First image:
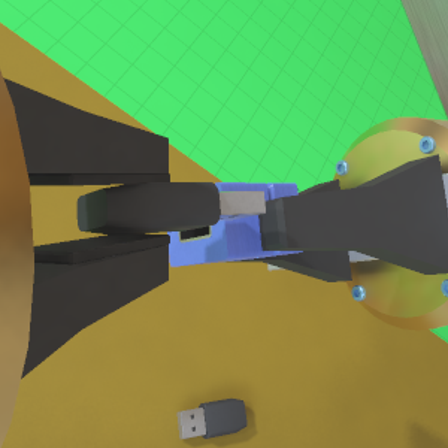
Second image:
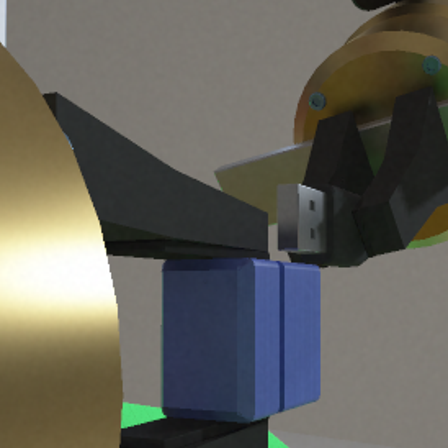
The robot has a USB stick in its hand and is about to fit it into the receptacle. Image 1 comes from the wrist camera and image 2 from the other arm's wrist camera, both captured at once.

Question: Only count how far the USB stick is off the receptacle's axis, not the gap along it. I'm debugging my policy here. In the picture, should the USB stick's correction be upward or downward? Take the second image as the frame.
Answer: Downward
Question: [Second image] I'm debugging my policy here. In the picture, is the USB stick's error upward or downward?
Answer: Upward
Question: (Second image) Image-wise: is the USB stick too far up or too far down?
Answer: Too far up
